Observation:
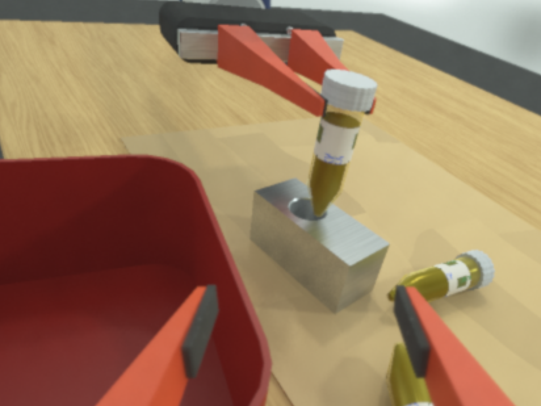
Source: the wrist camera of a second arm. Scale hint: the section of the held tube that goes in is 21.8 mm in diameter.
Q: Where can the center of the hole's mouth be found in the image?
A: (308, 208)

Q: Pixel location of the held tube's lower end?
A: (317, 214)

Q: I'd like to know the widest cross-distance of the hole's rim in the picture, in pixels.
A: 38 px

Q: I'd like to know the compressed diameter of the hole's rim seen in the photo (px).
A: 21 px

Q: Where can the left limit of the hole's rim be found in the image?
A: (289, 205)

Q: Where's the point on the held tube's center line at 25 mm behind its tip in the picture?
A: (326, 179)

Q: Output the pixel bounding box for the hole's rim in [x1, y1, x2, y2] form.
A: [289, 198, 327, 219]

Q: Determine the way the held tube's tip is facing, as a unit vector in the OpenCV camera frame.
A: [-0.19, 0.76, 0.62]

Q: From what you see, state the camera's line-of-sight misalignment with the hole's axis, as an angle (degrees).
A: 57°

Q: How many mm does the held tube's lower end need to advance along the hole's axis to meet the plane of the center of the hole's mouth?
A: 3 mm

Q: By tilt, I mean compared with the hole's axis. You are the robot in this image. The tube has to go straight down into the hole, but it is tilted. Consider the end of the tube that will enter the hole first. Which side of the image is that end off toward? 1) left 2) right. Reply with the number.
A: 1

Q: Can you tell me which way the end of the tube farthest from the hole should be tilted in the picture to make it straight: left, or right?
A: Left

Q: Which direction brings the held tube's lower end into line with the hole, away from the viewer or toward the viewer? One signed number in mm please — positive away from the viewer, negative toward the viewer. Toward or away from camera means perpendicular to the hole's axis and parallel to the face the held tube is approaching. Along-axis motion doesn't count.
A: 9
